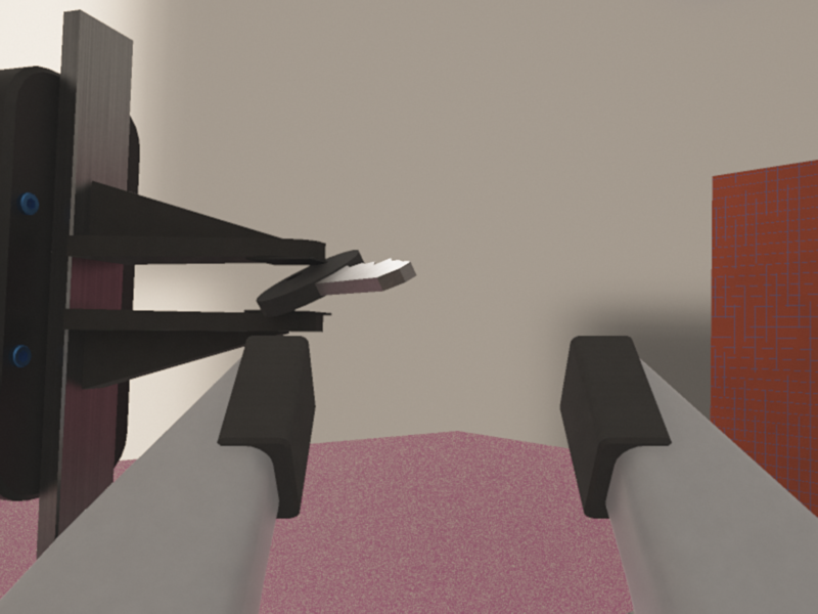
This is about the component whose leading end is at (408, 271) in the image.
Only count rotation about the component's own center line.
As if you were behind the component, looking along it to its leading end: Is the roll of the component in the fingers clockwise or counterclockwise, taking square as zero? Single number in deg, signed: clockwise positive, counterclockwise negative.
31
